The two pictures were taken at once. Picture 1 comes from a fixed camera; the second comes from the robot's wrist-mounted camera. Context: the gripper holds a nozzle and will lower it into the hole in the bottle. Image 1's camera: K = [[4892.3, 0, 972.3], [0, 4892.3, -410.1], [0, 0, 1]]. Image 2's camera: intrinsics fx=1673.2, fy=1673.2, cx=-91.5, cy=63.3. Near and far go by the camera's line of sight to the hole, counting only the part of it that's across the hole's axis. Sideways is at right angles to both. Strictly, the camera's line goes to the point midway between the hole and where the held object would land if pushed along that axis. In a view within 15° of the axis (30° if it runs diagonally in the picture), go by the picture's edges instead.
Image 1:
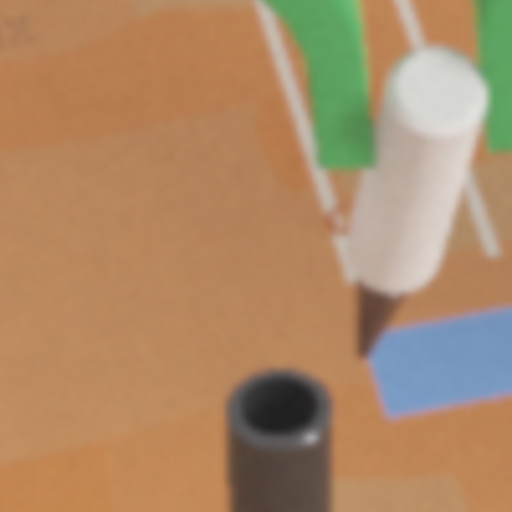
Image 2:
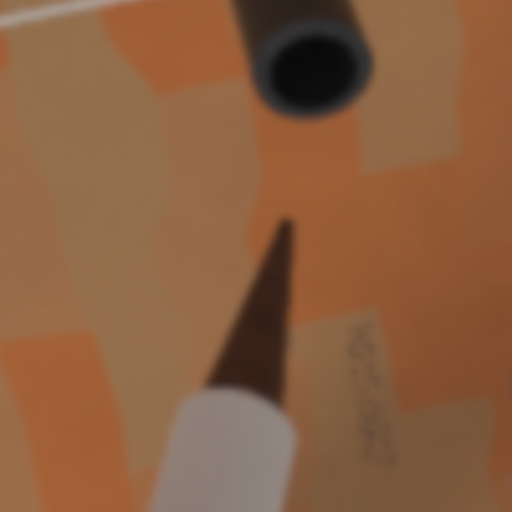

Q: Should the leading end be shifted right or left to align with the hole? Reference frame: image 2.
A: Right
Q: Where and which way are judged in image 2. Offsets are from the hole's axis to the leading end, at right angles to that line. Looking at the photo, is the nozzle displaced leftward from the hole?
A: Yes
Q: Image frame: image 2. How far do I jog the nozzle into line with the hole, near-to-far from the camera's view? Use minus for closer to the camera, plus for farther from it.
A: -8.6 mm
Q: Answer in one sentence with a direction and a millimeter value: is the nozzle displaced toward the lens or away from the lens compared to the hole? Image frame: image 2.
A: It is displaced 8.6 mm away from the lens.
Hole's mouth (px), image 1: (279,406)
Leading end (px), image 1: (363,353)
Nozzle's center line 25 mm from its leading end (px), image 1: (388,265)
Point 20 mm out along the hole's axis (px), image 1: (278,296)
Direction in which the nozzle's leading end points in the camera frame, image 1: [-0.22, 0.54, 0.81]
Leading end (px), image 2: (287,224)
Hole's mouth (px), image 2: (313,72)
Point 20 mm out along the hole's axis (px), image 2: (347,178)
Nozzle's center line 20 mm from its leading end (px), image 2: (253,358)
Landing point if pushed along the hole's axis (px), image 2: (267,149)
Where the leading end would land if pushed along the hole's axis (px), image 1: (363,429)
